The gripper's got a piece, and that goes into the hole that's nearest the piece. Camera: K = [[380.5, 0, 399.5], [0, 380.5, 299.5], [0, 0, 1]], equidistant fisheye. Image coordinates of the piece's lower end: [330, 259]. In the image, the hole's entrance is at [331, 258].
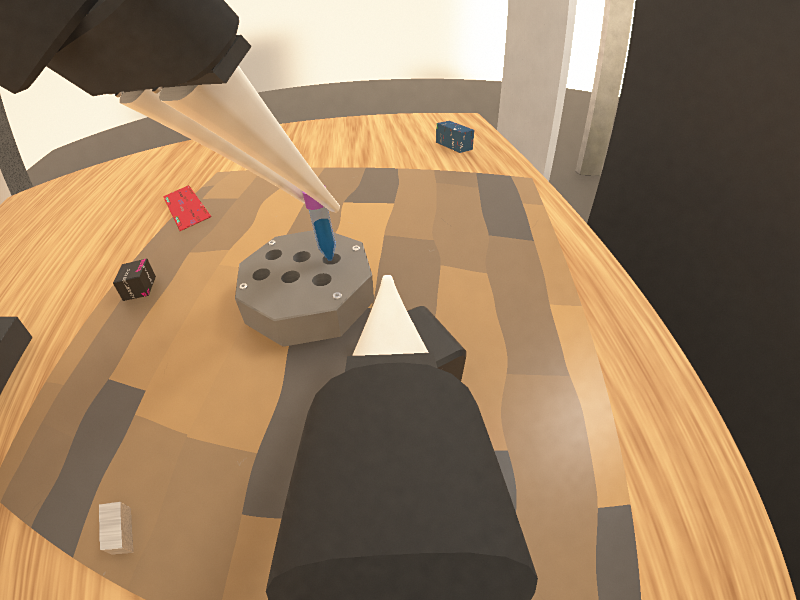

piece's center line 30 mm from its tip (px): [320, 216]
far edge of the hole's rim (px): [330, 253]
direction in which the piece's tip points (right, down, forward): [0.10, 0.76, 0.64]
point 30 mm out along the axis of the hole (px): [325, 217]
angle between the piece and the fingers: 39°
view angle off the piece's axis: 58°
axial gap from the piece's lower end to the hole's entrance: 2.0 mm
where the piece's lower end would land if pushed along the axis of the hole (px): [330, 262]
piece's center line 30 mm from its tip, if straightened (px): [324, 218]
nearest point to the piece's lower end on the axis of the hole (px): [331, 256]
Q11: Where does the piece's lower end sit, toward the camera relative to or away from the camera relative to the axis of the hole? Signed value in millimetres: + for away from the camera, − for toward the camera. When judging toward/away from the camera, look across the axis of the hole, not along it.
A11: -3.4
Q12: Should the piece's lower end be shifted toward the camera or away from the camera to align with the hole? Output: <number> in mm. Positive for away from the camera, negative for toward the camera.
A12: 3.4
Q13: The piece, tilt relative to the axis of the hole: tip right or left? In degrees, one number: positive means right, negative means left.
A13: 4
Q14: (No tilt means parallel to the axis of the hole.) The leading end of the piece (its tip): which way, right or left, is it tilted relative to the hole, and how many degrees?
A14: Right, 4°
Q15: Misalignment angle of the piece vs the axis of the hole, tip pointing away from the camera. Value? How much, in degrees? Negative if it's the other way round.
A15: -4
